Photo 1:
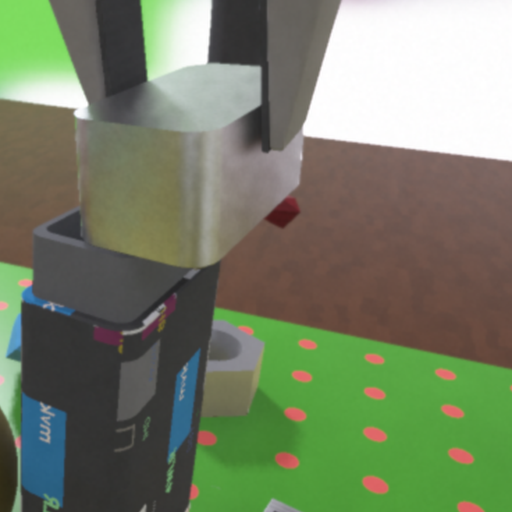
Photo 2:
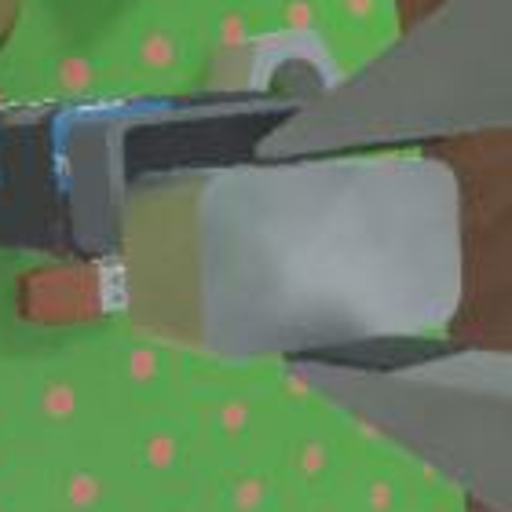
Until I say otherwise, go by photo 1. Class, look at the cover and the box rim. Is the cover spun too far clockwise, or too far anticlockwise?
clockwise
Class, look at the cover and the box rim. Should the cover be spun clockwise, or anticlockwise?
anticlockwise
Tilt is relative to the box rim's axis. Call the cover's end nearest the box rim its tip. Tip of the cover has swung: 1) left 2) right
2
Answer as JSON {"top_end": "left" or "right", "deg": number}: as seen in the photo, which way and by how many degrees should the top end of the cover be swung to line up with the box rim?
{"top_end": "right", "deg": 5}
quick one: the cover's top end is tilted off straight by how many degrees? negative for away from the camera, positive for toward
+4°
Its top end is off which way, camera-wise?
Toward the camera.
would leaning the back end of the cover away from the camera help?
yes
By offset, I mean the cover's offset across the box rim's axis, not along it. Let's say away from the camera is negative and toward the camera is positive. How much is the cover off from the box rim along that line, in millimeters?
+2.3 mm
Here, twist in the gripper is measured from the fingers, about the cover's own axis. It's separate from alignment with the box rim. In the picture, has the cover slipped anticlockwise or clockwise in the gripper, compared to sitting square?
clockwise
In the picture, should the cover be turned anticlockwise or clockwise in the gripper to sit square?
anticlockwise
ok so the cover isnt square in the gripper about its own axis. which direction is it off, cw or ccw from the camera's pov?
cw
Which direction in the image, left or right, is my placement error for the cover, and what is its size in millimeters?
Right, 13.7 mm
